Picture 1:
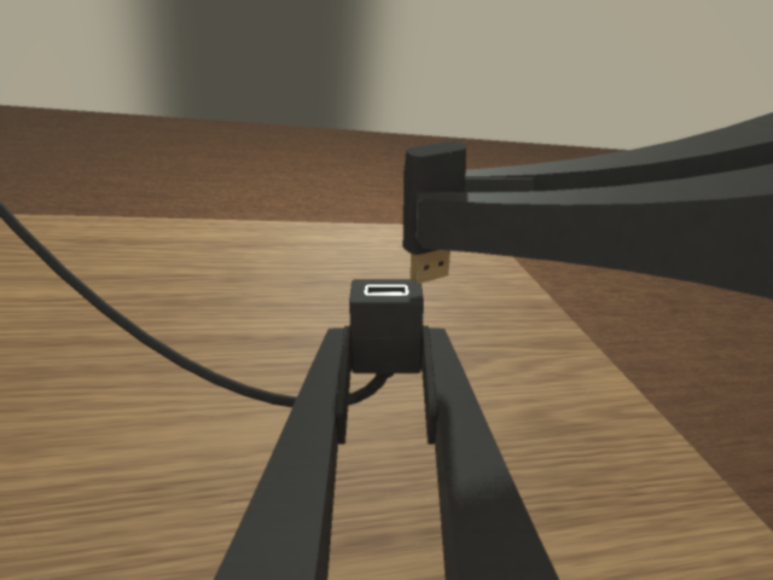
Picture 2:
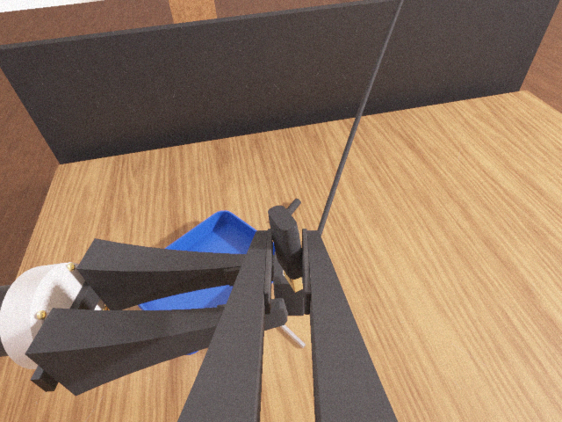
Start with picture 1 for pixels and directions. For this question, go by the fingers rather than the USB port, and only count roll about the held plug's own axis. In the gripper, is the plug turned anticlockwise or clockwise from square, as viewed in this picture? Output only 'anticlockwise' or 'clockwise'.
anticlockwise
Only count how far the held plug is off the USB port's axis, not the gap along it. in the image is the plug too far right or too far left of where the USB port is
too far right
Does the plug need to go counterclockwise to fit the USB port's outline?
No
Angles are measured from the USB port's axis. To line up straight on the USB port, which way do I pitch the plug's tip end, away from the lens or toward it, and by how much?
Toward the lens, 6°
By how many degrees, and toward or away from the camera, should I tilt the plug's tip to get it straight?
6 degrees, toward the camera.
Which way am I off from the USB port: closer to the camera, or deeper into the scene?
Deeper into the scene.
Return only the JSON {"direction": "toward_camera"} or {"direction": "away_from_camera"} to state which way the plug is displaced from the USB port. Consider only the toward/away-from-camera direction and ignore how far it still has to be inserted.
{"direction": "away_from_camera"}
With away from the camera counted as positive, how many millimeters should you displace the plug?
-3 mm
